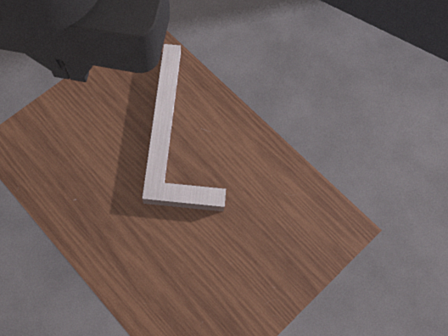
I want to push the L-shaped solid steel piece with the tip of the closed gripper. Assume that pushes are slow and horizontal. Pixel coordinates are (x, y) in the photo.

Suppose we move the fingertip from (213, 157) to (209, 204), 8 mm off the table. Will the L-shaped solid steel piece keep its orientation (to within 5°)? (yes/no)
no
